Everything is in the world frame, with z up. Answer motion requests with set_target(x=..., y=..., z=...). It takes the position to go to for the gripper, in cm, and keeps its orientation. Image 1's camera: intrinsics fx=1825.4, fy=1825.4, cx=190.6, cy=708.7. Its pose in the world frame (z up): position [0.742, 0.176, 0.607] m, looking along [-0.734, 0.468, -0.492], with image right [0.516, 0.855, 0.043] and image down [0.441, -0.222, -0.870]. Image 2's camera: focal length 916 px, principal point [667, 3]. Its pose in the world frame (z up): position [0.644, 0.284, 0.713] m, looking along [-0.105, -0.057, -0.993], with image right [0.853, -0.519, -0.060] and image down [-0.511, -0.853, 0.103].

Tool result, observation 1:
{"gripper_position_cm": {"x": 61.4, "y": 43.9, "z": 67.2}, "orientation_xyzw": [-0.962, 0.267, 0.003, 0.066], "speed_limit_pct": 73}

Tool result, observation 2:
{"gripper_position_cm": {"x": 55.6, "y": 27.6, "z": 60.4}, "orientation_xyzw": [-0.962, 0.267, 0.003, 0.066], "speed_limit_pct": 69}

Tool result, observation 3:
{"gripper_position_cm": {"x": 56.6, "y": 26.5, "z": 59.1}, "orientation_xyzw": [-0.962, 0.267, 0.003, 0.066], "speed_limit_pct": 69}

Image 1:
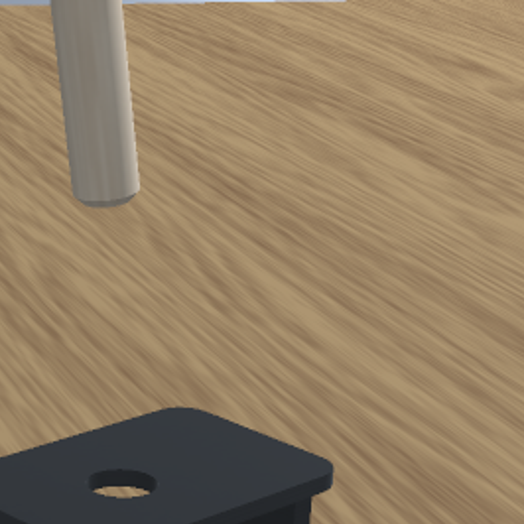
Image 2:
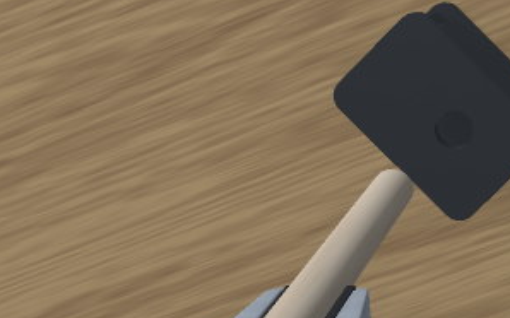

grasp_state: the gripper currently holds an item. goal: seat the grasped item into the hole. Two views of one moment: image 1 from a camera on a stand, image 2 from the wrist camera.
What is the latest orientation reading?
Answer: [-0.962, 0.267, 0.003, 0.066]

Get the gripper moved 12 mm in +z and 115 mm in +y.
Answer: set_target(x=56.6, y=38.0, z=60.3)

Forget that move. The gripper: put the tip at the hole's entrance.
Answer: set_target(x=56.8, y=26.6, z=55.9)

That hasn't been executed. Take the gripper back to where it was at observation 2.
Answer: set_target(x=55.6, y=27.6, z=60.4)
